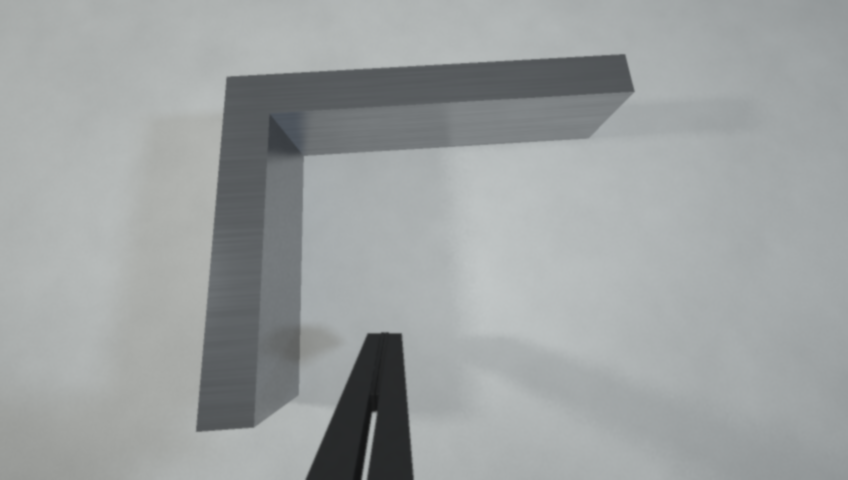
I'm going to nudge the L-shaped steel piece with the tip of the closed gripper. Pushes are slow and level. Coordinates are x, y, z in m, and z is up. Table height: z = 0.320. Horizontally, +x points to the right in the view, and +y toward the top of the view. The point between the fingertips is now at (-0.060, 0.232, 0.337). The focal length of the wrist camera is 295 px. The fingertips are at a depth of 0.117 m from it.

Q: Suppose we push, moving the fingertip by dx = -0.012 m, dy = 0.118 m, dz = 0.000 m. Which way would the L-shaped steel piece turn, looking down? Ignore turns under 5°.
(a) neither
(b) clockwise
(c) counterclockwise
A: a

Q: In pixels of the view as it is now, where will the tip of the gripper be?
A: (367, 81)
